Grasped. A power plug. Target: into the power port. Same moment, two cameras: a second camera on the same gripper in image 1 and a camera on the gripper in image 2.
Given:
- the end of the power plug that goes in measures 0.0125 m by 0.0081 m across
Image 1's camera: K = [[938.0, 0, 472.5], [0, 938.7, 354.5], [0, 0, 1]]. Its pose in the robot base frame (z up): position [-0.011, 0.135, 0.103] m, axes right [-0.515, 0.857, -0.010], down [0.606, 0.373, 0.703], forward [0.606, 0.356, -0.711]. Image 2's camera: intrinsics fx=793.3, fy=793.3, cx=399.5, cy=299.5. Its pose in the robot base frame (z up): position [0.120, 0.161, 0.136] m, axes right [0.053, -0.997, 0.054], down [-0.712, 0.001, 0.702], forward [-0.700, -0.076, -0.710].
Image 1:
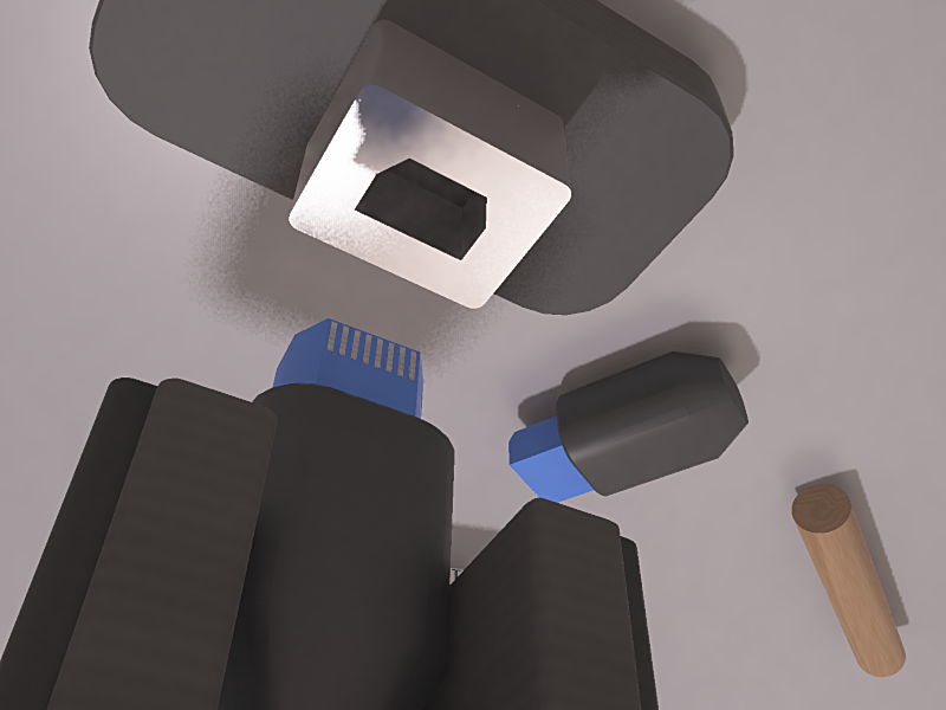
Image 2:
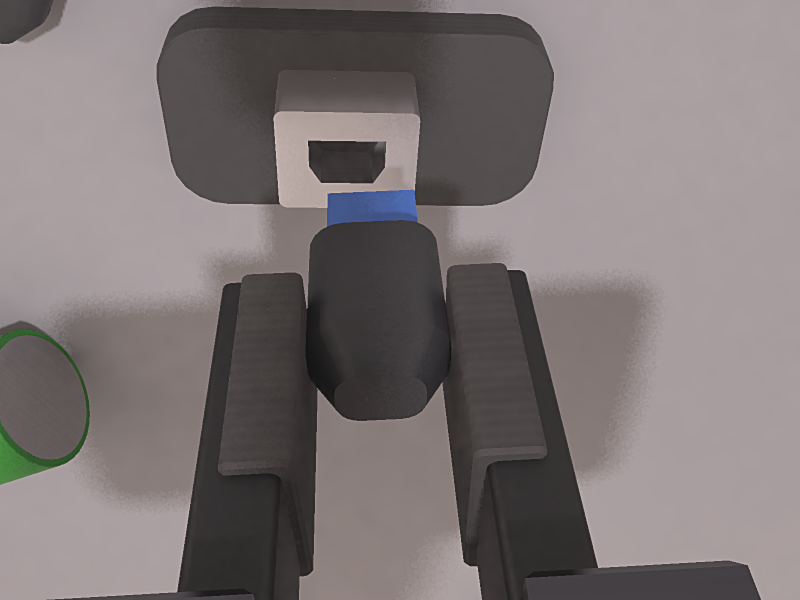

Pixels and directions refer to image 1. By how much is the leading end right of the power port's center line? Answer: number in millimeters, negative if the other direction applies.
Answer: -5.2
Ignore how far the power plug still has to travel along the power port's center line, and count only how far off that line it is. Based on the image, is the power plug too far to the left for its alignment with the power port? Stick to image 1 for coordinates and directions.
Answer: Yes
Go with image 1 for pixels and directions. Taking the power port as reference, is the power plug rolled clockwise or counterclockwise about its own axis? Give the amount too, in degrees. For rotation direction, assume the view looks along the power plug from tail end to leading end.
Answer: Counterclockwise, 4 deg
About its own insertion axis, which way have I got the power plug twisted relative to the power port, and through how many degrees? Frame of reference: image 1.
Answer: Counterclockwise, through 4 degrees.
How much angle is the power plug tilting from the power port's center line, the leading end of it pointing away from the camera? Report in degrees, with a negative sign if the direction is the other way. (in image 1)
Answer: 0
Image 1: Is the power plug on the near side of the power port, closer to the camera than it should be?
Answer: No
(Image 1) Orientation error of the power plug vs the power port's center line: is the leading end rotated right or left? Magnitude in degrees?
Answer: 0 deg
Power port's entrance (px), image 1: (428, 207)
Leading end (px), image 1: (357, 361)
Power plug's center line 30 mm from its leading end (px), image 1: (312, 676)
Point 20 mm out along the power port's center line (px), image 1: (418, 341)
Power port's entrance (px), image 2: (347, 162)
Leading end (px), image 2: (371, 212)
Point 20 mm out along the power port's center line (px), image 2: (348, 238)
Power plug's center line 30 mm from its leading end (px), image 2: (379, 365)
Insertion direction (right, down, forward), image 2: [-0.05, -0.70, 0.71]
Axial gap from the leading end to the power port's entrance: 20.1 mm
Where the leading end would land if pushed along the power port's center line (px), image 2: (368, 137)
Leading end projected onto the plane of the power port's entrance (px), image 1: (376, 227)
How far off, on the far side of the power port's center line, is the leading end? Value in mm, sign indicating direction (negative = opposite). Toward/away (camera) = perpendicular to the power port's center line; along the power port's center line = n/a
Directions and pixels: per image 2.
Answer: -5.0
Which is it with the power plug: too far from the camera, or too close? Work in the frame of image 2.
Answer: Too close to the camera, 5.0 mm.
